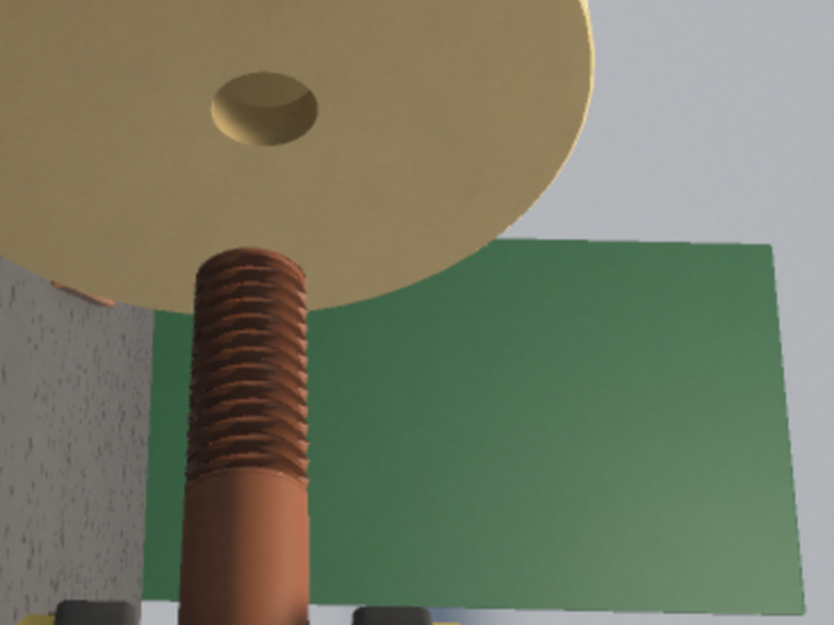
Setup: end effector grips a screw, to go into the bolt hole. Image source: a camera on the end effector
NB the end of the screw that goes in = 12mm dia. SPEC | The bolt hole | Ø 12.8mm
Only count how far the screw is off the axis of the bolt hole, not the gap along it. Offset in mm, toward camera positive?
2.6 mm
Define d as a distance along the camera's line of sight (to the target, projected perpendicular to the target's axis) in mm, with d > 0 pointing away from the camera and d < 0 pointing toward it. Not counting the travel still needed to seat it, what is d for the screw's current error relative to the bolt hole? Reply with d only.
-2.6
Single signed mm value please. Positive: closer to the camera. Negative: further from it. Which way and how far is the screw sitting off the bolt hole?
2.6
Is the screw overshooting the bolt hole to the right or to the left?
left
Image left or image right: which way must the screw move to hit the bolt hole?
Image right
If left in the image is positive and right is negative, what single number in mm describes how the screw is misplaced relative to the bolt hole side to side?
+1.2 mm
